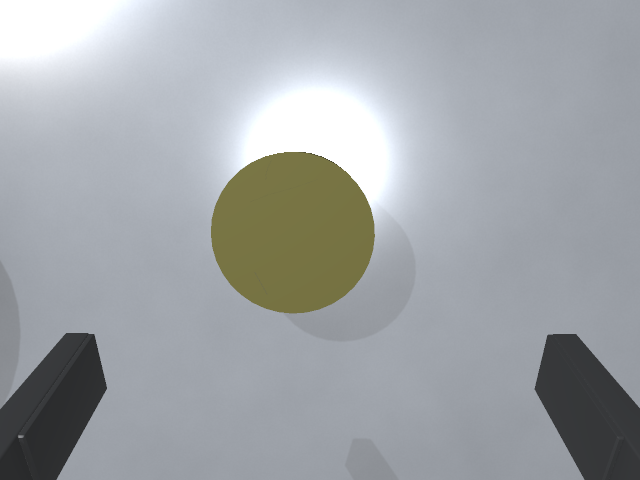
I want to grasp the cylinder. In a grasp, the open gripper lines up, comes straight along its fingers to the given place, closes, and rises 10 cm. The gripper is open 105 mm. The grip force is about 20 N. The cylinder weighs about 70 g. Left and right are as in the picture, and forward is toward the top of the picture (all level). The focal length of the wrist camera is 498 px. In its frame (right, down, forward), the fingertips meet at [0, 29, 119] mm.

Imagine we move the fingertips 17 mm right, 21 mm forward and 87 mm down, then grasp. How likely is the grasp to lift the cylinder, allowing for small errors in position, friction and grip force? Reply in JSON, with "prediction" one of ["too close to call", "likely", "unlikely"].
{"prediction": "unlikely"}

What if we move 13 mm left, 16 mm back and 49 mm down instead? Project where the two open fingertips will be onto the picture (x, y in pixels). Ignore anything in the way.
[129, 344] and [436, 345]
